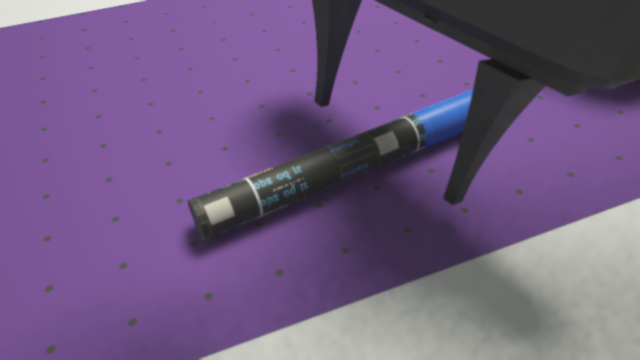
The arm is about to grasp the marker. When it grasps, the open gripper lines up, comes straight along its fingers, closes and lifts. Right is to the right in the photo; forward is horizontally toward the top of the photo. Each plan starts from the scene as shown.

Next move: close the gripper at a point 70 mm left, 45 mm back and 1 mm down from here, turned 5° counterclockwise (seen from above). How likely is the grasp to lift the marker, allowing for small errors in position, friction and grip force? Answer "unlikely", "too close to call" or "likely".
unlikely

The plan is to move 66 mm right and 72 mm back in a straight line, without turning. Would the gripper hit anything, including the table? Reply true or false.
true

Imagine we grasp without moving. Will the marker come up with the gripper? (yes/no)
yes

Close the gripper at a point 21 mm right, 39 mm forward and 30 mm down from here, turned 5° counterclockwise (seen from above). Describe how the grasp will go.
A finger hits the table on the way in.

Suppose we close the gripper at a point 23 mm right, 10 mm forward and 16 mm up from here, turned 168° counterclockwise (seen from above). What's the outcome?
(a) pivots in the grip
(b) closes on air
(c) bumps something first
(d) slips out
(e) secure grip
b

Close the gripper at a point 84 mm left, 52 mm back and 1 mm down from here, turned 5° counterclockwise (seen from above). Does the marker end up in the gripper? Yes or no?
No

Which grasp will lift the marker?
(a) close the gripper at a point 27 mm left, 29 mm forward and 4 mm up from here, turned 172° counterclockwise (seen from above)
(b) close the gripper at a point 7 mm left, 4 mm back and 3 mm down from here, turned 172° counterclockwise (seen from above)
(b)

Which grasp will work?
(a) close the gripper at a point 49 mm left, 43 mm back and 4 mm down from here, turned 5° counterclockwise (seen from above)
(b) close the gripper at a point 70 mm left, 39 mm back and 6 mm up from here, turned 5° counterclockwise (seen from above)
(a)

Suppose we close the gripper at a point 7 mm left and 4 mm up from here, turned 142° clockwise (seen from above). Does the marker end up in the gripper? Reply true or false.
false
